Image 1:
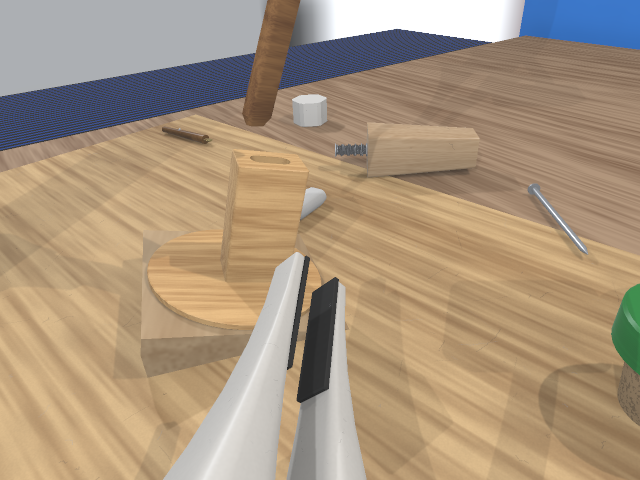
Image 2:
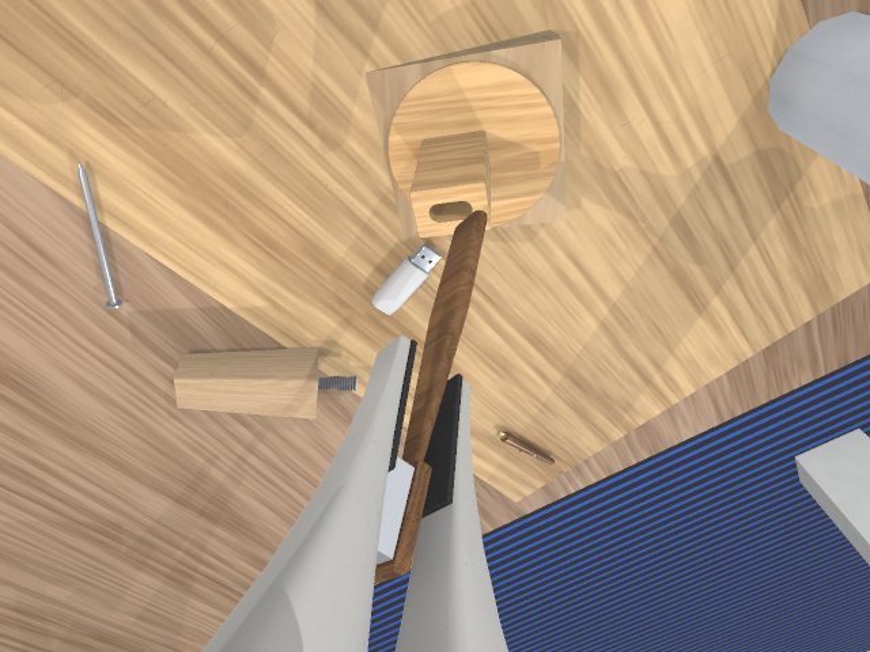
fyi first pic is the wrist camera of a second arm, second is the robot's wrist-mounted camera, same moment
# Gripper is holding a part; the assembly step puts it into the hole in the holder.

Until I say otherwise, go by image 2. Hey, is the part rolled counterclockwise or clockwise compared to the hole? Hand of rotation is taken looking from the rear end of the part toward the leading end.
counterclockwise

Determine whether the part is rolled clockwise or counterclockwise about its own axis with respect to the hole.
counterclockwise

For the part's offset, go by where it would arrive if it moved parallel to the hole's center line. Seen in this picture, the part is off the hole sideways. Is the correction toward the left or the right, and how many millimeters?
Toward the left, 9 mm

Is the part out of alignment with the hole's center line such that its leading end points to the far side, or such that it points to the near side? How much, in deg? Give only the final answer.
near side, 3.3°

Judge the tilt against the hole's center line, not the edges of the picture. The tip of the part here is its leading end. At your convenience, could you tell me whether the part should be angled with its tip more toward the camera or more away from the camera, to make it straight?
Away

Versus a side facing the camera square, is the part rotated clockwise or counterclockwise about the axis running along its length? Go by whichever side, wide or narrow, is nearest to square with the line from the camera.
clockwise

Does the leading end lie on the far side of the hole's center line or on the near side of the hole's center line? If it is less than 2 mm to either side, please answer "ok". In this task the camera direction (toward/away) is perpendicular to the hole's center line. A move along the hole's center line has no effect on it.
near side

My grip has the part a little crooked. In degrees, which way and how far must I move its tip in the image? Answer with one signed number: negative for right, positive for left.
5.9°

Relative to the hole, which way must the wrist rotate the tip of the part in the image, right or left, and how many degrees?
Left, 5.9 degrees
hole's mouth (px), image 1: (270, 159)
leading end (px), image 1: (254, 125)
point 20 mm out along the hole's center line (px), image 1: (277, 114)
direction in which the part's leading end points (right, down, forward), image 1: [-0.28, 0.88, 0.39]
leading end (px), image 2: (472, 218)
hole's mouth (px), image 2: (450, 211)
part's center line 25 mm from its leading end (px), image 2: (462, 256)
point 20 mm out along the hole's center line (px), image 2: (448, 236)
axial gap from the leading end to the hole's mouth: 16 mm
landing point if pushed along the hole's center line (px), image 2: (473, 199)
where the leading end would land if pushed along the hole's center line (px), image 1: (250, 161)

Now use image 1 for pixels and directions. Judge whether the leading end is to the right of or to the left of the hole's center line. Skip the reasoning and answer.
left

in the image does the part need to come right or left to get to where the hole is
right
